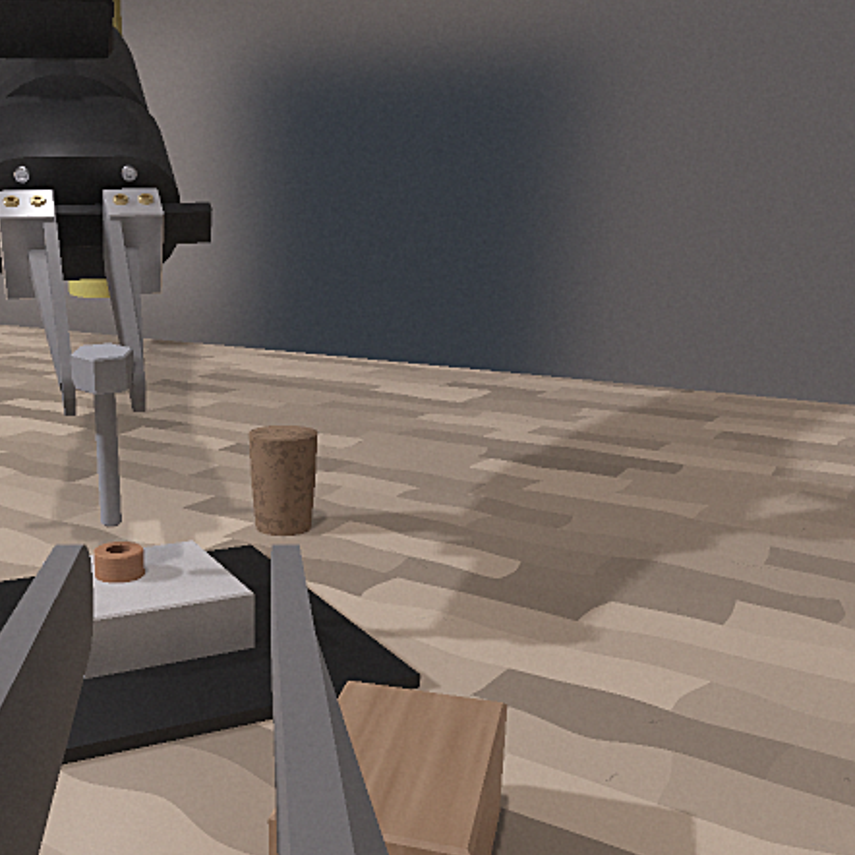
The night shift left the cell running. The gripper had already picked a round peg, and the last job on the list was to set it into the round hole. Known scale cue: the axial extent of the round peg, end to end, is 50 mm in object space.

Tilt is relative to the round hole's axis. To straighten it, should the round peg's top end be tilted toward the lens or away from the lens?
Away from the lens, 7 degrees.
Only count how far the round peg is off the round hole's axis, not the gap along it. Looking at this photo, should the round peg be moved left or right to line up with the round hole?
It should be moved right.
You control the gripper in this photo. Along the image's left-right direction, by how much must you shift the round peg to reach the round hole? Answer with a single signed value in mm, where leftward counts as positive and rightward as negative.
-1.6 mm
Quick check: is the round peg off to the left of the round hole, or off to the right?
It's off to the left.
